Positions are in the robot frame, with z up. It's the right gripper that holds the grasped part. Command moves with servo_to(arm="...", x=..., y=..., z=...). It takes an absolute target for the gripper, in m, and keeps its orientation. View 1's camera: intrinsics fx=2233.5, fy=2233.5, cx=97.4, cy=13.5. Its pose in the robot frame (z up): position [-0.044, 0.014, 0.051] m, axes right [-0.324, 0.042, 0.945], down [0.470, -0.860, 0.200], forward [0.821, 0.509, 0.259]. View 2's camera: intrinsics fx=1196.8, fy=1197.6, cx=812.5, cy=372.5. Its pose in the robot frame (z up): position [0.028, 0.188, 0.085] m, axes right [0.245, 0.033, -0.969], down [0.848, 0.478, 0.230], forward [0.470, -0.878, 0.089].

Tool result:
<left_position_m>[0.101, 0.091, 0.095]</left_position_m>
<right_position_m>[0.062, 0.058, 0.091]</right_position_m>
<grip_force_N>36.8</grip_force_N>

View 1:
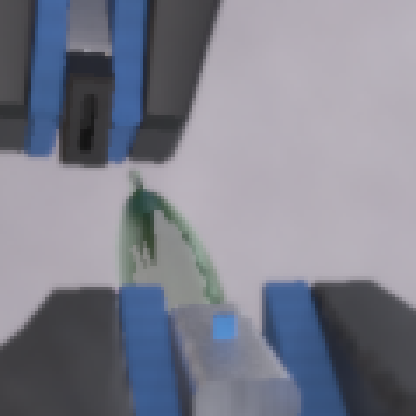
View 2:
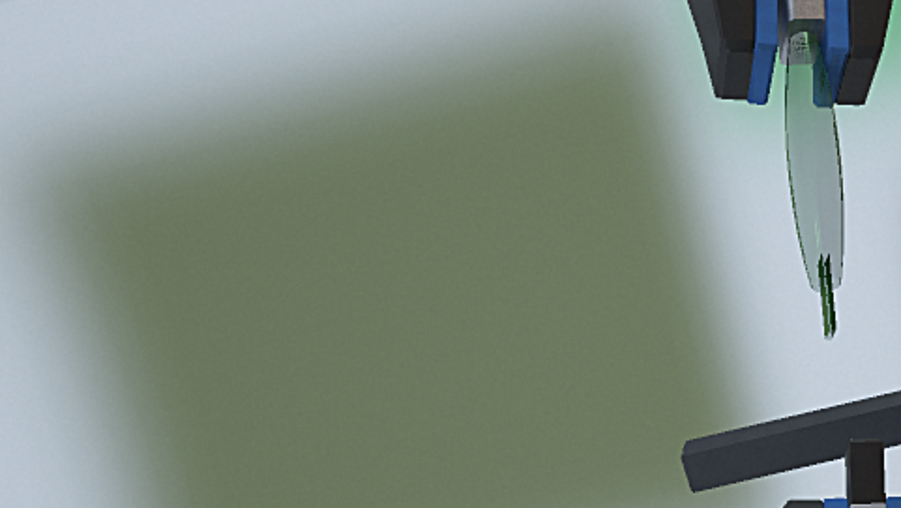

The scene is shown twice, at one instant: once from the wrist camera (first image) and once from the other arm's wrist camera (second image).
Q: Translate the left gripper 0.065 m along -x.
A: servo_to(arm="left", x=0.036, y=0.091, z=0.095)
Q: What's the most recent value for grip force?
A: 36.8 N
